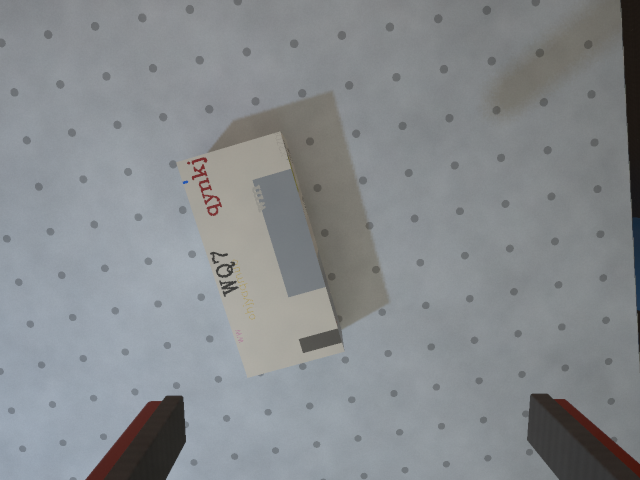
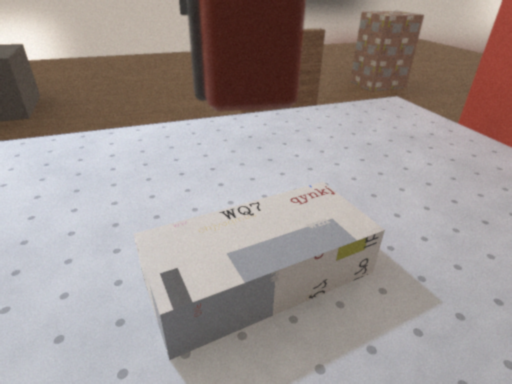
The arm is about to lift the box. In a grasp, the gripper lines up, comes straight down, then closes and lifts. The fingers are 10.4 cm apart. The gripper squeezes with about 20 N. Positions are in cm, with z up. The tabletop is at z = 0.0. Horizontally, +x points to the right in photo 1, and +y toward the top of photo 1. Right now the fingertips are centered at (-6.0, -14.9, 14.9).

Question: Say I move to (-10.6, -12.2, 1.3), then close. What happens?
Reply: It's held firmly, and lifts cleanly.
